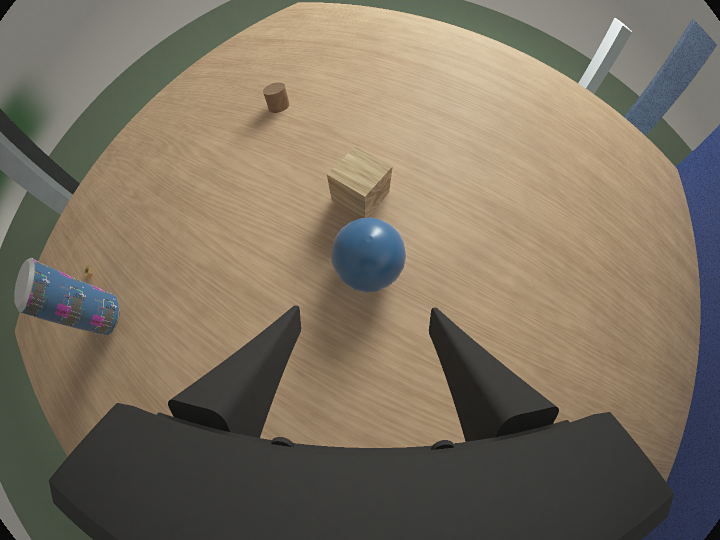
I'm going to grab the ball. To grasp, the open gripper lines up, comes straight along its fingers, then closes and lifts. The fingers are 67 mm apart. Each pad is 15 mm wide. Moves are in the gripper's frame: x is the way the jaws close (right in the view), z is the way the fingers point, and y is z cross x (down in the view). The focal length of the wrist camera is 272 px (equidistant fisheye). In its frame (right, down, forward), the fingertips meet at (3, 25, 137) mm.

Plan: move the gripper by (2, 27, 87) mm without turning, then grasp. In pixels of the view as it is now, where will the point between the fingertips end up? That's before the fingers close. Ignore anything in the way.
(367, 301)

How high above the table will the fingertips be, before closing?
9 mm

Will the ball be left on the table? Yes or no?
Yes
